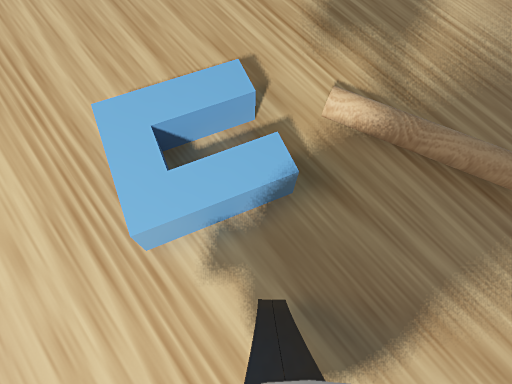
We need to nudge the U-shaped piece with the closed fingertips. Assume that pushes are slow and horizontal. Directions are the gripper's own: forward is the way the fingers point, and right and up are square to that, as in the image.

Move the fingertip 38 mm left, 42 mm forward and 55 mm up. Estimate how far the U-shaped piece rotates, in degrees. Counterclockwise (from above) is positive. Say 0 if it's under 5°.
0

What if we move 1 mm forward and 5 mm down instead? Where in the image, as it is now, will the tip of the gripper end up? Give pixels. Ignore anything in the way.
(270, 315)

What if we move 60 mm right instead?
(410, 307)

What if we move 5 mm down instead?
(271, 314)
